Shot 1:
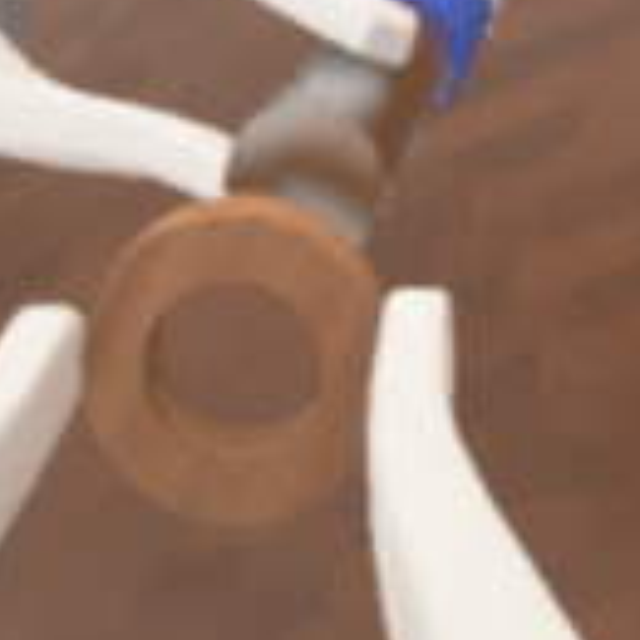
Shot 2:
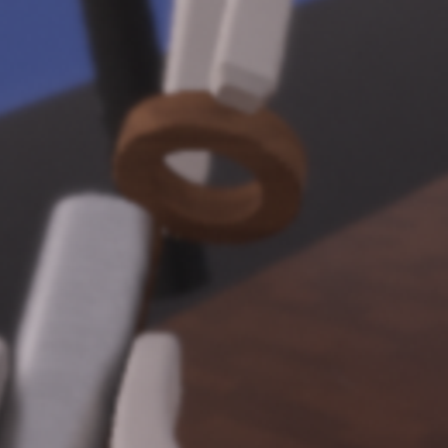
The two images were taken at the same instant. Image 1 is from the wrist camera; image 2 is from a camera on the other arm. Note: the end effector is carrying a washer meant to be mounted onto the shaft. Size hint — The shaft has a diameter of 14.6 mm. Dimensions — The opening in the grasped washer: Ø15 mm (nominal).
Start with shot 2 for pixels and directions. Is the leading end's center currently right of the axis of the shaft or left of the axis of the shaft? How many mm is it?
11.5 mm right

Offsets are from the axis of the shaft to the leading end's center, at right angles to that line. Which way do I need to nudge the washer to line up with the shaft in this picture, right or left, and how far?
Left, 11.5 mm

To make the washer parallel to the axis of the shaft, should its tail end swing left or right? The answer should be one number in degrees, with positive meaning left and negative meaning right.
2

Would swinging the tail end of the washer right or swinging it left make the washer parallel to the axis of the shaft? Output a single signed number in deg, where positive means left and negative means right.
2
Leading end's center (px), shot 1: (245, 342)
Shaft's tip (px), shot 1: (302, 185)
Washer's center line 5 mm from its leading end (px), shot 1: (234, 366)
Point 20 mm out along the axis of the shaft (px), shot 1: (251, 254)
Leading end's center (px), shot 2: (206, 188)
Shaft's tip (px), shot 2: (107, 228)
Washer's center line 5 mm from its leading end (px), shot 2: (212, 158)
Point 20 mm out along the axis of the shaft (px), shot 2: (137, 104)
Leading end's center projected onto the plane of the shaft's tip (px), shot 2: (196, 241)
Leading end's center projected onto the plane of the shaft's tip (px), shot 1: (266, 310)
